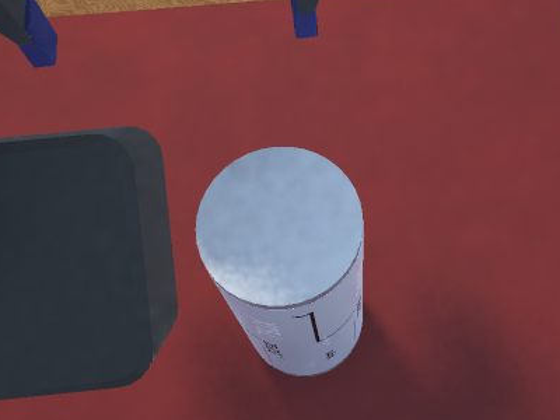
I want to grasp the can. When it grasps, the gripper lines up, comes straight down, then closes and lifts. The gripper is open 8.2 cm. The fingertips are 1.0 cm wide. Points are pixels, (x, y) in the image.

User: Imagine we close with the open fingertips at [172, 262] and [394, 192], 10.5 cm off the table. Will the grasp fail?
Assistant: No.
